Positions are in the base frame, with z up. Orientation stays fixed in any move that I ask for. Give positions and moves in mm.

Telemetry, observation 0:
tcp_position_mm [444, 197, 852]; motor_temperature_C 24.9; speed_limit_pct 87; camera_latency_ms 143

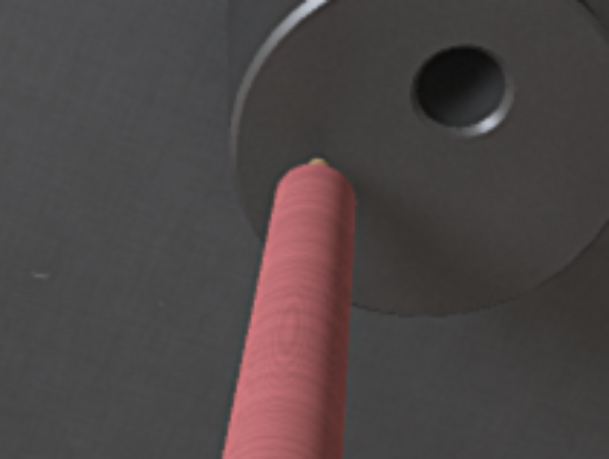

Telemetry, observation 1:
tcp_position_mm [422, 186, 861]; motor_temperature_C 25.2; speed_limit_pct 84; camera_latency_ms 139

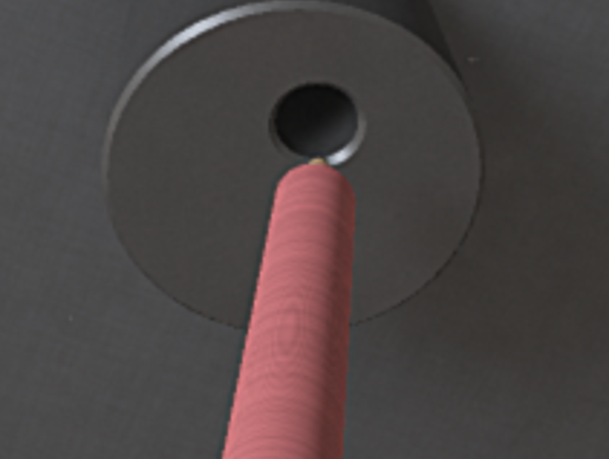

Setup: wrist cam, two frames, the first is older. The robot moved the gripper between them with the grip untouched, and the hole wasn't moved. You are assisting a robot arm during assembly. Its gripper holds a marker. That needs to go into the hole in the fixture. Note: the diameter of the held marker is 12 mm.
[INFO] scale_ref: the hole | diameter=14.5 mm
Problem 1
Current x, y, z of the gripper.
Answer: [422, 186, 861]
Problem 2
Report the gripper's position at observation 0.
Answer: [444, 197, 852]
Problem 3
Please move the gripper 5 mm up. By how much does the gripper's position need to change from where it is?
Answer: [0, 0, 5]
